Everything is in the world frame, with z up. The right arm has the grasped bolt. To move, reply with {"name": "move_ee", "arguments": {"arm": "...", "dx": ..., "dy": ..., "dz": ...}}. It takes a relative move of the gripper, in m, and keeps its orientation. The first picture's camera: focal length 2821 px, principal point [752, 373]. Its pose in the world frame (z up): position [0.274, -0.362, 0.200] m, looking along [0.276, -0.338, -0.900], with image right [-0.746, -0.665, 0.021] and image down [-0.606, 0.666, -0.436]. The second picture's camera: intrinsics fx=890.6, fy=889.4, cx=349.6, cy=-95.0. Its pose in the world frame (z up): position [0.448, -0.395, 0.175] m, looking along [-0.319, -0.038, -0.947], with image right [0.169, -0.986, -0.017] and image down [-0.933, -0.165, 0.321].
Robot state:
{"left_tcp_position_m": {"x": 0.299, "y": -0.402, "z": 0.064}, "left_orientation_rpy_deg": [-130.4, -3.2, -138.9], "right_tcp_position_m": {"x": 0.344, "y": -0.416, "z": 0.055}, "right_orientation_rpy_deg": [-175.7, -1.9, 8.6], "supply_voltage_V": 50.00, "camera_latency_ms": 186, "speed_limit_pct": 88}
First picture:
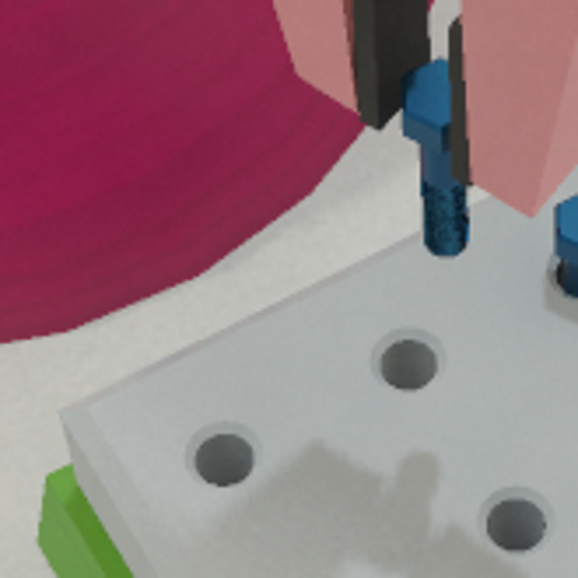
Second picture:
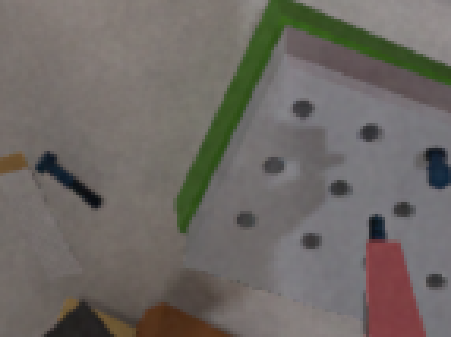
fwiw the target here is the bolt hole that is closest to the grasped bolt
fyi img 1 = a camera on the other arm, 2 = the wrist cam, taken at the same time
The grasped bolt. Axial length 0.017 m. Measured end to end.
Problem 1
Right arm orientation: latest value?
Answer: [-175.7, -1.9, 8.6]
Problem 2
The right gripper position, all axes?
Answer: {"x": 0.344, "y": -0.416, "z": 0.055}
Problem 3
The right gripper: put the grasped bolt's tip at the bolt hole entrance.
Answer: {"name": "move_ee", "arguments": {"arm": "right", "dx": 0.004, "dy": 0.002, "dz": -0.021}}
